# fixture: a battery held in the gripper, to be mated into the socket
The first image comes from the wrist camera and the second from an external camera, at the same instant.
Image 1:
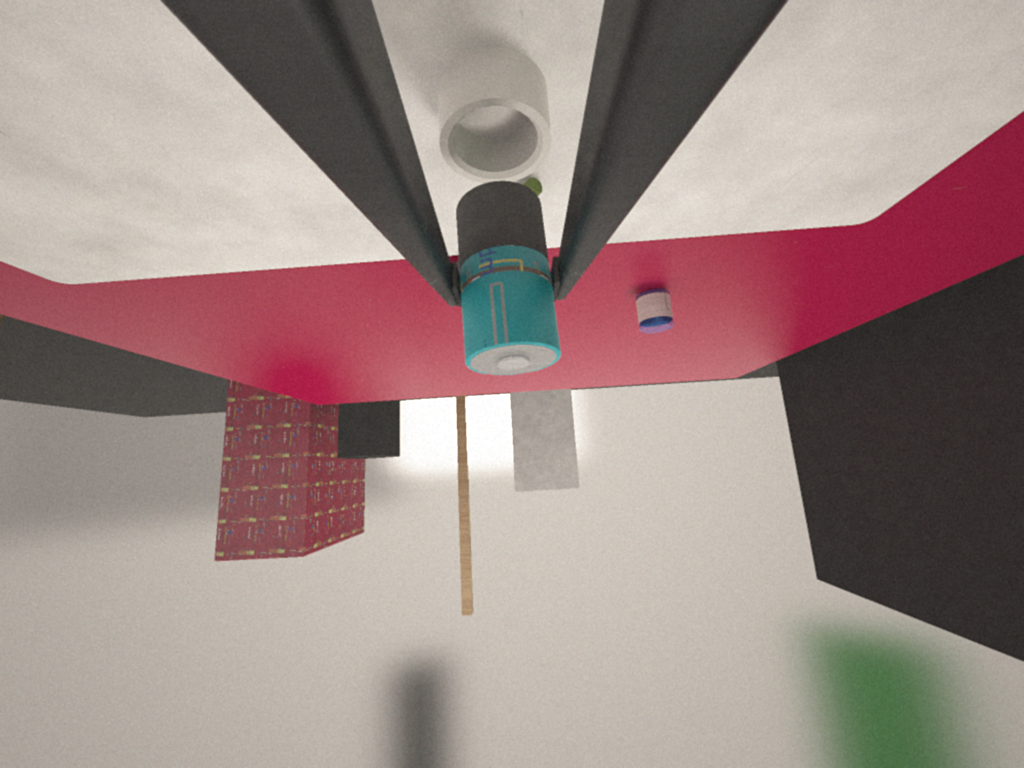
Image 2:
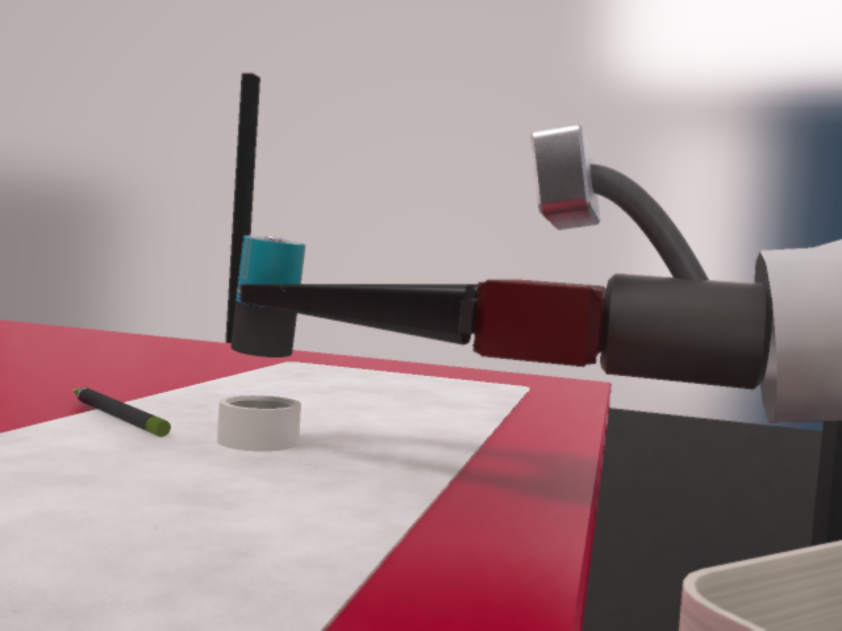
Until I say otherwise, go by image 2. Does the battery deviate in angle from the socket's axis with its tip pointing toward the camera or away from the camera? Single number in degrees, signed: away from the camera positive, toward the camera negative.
4
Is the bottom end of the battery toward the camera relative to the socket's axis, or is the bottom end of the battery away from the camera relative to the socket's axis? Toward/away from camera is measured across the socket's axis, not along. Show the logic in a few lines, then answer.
Image 2: tip at (261, 351), socket at (260, 402)
Image 1: tip at (498, 212), socket at (495, 146)
Let g be the gap along the axis, d the offset away from image 2's camera, and s the offset to the right in image 2
s ≈ -1.2 mm
In image 2 it looks 27.4 mm out along the axis: 0.98 g + 0.18 d = 27.4
In image 1 it looks -0.2 mm across the axis (right is positive): -0.89 d - 0.46 s = -0.2
Solving: g = 27.8 mm, d = 0.8 mm
Answer: away
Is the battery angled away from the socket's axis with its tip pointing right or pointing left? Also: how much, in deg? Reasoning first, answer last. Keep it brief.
Tip at (261, 351)
50 mm back along its center line: (272, 260)
If it were straight, that would be at (267, 259)
The difference has a component of 5.4 px right
At about 1.89 px/mm, that's 5.4 / 1.89 = 2.9 mm
Its back end leans asin(2.9 / 50) = 3° that way, so its tip points left
Answer: left, 3°
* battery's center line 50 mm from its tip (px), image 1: (510, 331)
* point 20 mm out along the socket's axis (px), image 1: (498, 191)
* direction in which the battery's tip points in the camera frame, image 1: [-0.09, -0.96, 0.28]
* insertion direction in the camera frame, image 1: [-0.06, -0.98, 0.20]
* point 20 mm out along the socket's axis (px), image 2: (263, 365)
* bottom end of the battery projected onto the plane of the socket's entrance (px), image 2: (258, 401)
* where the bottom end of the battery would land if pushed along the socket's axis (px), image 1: (495, 149)
